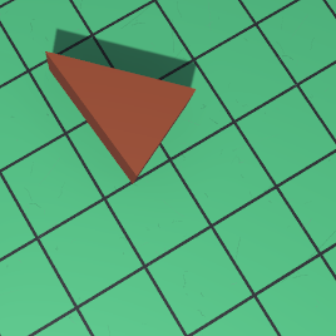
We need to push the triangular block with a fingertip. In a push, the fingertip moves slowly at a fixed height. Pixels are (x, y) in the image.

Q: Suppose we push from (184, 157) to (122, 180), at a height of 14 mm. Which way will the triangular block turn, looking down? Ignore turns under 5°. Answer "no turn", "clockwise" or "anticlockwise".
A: clockwise
